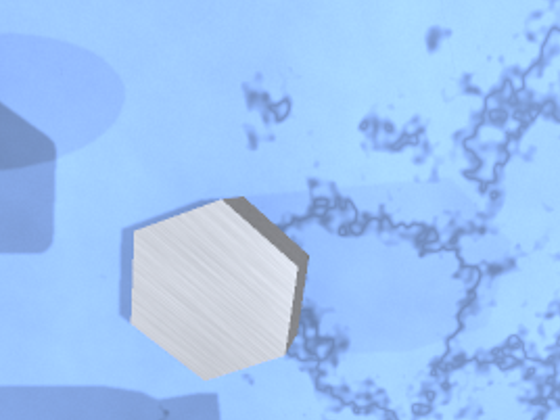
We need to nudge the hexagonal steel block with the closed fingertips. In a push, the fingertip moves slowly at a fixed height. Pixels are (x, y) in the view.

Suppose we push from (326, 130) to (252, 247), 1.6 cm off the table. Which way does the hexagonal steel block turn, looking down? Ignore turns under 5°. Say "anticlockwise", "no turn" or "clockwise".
no turn
